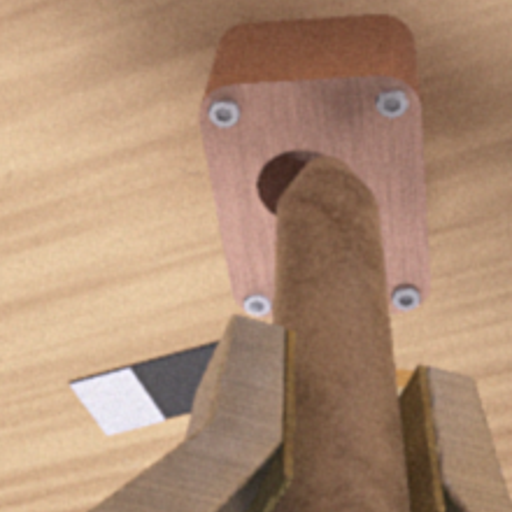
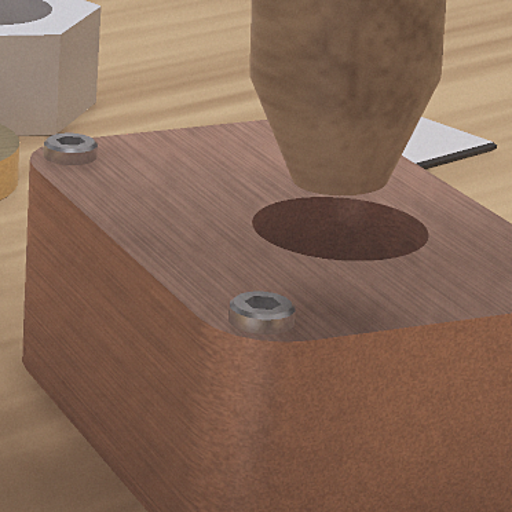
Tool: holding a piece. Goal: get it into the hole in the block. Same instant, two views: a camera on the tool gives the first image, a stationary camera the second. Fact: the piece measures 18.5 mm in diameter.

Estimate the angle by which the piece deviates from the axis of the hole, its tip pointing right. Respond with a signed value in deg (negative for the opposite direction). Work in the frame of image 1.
-3
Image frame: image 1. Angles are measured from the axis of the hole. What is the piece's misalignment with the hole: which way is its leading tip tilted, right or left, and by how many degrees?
Left, 3 degrees
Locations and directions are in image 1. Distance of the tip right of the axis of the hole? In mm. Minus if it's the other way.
4.6
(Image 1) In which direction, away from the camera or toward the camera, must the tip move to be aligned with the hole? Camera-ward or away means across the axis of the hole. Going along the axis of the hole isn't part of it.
away
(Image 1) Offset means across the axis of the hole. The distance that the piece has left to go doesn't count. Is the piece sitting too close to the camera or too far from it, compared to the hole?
Too close
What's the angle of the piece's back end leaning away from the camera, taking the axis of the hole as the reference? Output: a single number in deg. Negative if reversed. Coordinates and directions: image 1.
1
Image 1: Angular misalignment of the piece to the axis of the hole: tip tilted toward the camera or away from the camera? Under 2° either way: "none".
none
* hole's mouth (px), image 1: [302, 187]
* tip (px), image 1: [326, 176]
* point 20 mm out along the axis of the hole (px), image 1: [295, 252]
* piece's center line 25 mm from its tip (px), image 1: [329, 267]
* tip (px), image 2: [339, 179]
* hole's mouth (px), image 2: [339, 227]
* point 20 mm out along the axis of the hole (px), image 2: [359, 49]
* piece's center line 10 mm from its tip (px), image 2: [344, 84]
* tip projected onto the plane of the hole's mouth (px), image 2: [330, 266]
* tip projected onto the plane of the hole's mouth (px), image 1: [328, 147]
